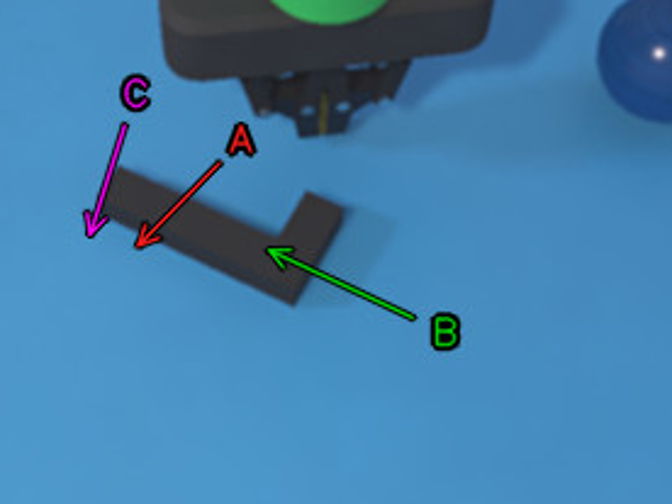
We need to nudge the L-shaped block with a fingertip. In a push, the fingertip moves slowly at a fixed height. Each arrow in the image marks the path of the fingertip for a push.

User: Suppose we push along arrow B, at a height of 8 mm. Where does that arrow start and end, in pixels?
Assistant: From (413, 317) to (269, 250)

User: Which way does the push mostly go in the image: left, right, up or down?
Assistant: left

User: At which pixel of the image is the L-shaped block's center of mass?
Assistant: (228, 234)

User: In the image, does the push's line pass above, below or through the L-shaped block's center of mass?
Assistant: Through it

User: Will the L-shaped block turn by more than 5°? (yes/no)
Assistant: no
